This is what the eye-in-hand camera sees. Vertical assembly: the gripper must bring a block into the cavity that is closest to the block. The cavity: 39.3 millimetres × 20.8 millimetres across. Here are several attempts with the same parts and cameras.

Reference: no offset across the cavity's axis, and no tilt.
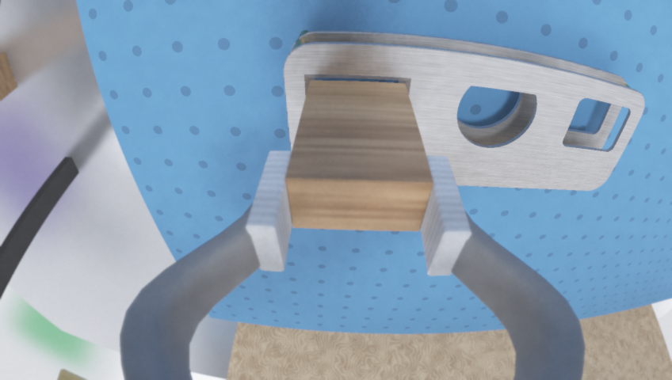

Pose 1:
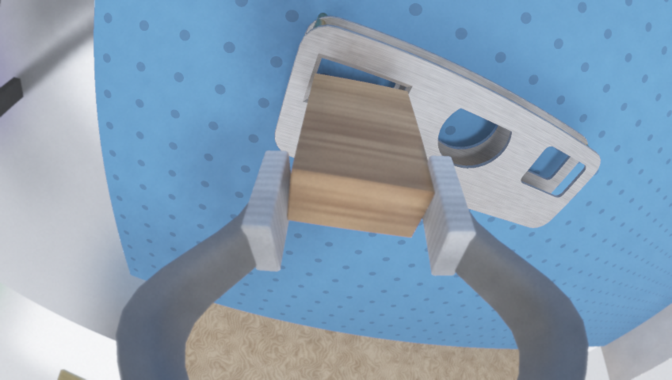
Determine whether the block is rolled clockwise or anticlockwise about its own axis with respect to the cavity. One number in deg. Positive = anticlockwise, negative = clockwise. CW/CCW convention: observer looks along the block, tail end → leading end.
+8.5
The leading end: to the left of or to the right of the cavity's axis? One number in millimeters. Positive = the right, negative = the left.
-0.1
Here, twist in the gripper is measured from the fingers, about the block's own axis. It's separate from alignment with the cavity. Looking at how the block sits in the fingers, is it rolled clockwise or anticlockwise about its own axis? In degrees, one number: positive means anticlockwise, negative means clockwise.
-10.0
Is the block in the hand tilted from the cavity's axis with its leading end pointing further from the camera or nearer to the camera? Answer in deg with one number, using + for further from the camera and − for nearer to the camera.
0.0

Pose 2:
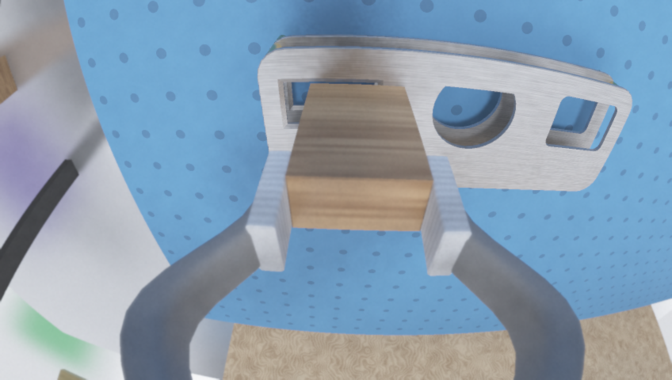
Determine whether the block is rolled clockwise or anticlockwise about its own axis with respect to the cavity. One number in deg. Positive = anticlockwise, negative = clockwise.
-0.4
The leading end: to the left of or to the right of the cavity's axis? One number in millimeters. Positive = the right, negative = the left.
+11.2
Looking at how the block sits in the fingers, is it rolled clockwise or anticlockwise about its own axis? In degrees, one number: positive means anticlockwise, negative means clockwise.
0.0
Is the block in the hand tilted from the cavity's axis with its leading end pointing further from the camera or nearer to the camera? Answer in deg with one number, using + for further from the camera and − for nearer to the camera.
+1.7

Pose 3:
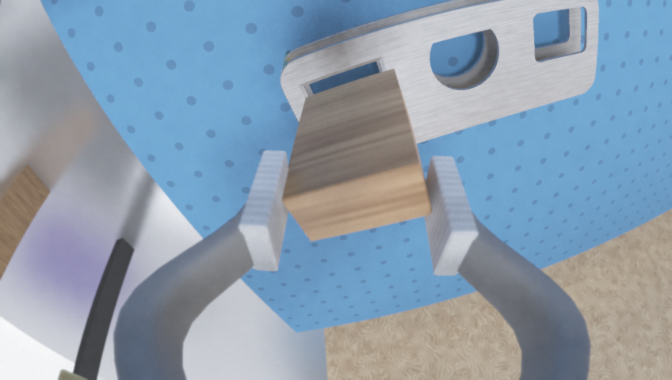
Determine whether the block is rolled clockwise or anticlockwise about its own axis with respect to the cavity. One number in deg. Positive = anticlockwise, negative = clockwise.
+2.6
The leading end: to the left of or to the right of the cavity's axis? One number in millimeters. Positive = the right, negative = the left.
+2.7
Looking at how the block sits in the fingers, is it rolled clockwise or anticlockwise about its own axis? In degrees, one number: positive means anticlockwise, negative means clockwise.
+22.0

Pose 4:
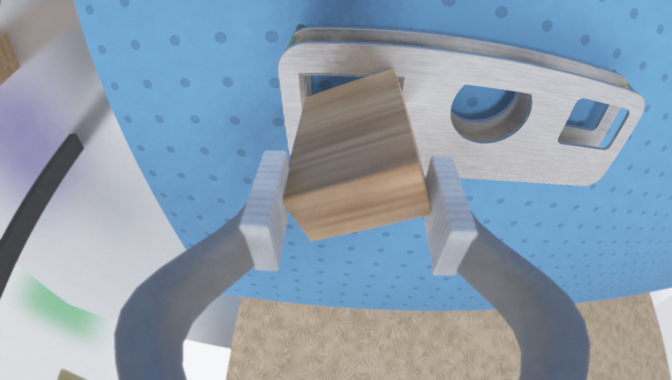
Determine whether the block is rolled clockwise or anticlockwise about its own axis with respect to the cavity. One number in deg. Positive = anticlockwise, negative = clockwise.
+22.2
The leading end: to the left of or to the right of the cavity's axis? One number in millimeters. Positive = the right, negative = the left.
+2.7
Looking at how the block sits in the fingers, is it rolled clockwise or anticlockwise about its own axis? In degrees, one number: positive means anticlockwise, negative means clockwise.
+22.2
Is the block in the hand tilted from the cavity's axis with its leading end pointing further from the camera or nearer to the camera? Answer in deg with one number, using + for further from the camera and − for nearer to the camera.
+5.4

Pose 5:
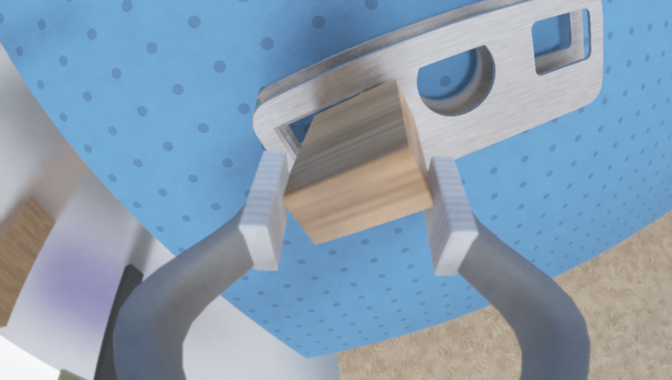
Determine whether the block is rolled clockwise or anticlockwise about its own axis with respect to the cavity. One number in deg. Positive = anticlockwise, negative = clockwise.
+5.5
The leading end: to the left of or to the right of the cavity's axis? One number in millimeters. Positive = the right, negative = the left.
+17.1
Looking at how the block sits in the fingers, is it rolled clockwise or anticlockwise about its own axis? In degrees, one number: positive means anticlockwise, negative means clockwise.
+29.2
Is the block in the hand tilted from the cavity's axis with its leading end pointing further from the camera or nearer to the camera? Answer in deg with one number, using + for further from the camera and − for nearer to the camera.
+8.0

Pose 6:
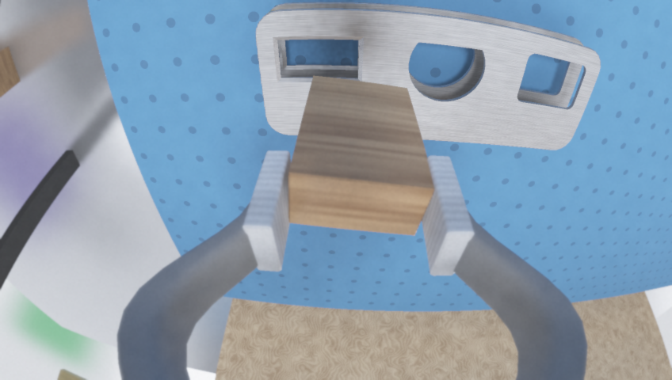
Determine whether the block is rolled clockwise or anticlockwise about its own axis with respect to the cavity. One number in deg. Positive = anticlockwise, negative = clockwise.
-6.1
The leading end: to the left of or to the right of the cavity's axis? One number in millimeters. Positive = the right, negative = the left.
+19.7
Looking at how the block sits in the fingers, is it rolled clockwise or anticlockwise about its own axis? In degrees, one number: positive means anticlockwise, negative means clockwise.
-6.1
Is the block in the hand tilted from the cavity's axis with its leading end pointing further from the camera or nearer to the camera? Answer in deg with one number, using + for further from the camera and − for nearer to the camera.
0.0
